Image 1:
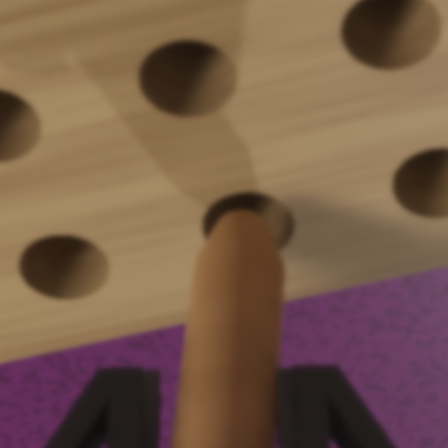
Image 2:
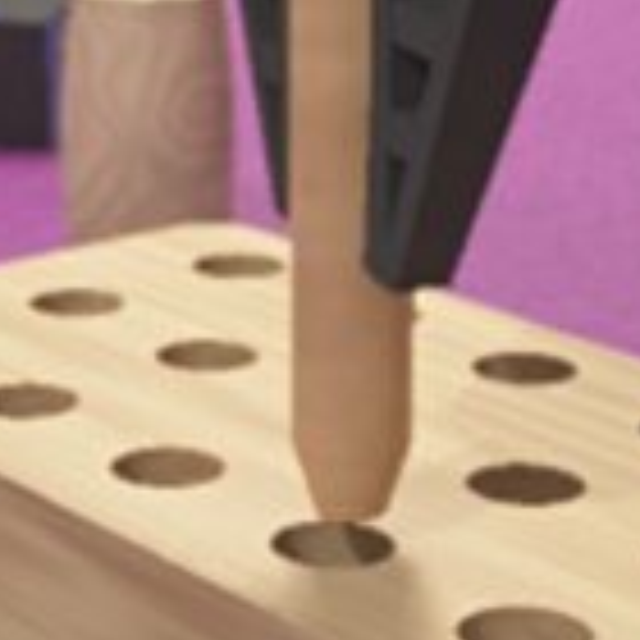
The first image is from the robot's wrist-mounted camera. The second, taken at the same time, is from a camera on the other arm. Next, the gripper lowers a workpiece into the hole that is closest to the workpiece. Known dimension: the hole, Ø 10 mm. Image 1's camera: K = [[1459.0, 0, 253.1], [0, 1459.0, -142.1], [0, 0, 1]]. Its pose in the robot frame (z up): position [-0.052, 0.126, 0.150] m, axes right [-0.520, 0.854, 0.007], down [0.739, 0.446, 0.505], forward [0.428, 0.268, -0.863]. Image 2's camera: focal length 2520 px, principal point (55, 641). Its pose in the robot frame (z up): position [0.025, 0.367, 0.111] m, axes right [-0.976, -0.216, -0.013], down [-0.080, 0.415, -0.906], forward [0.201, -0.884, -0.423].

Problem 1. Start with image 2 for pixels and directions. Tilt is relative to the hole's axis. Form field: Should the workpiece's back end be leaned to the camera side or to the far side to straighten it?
The back end should be leaned 4° to the camera side.
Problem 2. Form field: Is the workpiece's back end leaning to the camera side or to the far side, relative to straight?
The back end leans 4° to the far side.
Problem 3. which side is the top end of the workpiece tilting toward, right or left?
left
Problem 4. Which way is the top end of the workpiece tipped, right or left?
It's tipped left.
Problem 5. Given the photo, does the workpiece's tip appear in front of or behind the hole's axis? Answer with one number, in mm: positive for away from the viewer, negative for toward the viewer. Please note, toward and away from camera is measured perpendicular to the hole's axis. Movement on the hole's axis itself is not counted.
1.2
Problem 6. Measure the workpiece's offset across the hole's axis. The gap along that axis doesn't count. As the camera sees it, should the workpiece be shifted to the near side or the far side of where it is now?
the near side
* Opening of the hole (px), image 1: (248, 226)
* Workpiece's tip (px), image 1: (243, 230)
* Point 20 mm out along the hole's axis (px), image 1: (248, 377)
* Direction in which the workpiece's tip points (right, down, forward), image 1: [0.06, -0.50, 0.86]
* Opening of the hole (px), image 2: (332, 544)
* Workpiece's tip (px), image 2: (351, 510)
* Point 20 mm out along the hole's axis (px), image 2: (341, 297)
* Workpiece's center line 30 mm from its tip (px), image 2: (354, 124)
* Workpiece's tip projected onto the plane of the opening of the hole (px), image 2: (350, 538)
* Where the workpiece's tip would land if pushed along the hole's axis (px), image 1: (243, 214)
